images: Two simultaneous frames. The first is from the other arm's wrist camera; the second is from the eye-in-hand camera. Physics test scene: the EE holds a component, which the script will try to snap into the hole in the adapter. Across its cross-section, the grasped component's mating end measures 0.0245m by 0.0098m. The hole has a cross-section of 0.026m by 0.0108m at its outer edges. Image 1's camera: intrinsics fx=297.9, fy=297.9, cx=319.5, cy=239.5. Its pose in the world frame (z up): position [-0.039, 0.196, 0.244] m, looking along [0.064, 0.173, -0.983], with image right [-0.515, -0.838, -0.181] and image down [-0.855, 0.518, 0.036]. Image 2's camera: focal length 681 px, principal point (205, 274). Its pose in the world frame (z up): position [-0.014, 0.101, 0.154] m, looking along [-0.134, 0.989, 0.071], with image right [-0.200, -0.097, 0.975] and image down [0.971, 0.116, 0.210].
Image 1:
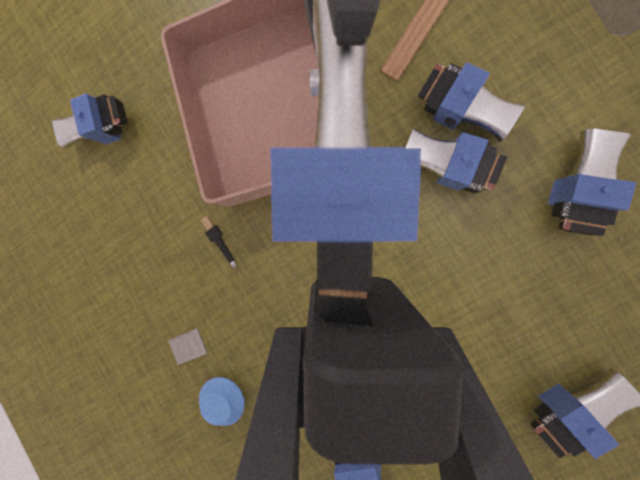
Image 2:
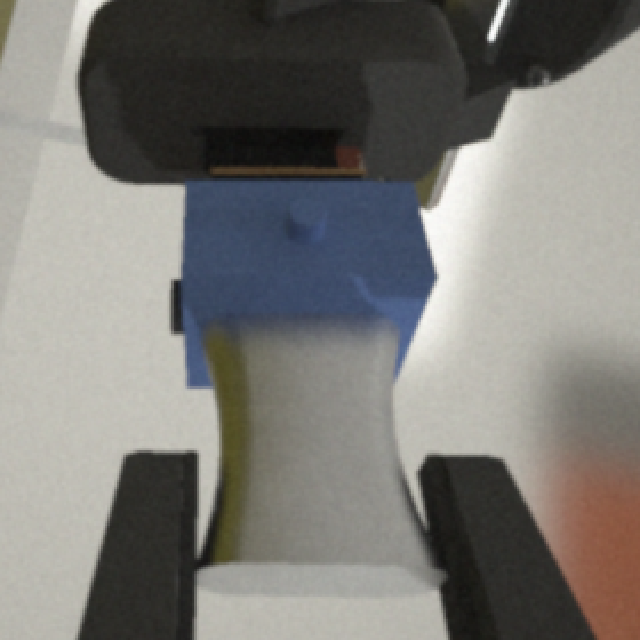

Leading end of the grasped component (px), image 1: (338, 302)
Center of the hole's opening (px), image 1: (344, 305)
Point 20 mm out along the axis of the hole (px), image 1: (345, 229)
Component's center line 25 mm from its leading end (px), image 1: (338, 201)
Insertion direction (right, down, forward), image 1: [0.00, 0.99, 0.14]
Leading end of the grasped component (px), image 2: (283, 168)
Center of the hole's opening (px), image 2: (264, 152)
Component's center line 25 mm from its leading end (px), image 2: (293, 282)
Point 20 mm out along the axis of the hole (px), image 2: (269, 239)
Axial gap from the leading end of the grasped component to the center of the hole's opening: 1.9 mm
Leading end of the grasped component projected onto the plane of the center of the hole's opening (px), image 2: (283, 161)
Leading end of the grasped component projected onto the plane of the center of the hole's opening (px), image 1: (338, 310)

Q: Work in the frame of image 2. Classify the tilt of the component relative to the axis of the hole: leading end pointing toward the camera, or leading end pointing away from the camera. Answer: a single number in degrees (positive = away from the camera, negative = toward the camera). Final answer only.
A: 0

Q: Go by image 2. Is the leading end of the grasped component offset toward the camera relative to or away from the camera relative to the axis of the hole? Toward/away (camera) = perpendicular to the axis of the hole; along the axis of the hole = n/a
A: Away

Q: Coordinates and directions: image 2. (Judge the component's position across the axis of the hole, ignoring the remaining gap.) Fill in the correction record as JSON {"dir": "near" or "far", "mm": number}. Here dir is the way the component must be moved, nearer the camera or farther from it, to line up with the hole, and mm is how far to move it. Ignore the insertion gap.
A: {"dir": "near", "mm": 2.3}

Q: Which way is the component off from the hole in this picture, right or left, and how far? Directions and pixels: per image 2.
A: Right, 3.1 mm

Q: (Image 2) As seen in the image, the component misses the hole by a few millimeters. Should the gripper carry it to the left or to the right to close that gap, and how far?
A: To the left, 3.1 mm

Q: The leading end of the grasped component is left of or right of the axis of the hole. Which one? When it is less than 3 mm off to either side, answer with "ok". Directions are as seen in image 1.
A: ok

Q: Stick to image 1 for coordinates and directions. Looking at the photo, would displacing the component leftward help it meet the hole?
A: No

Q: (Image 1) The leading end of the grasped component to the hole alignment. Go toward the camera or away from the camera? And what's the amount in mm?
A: Away, 3.5 mm

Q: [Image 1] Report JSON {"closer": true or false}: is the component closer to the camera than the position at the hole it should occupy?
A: {"closer": true}
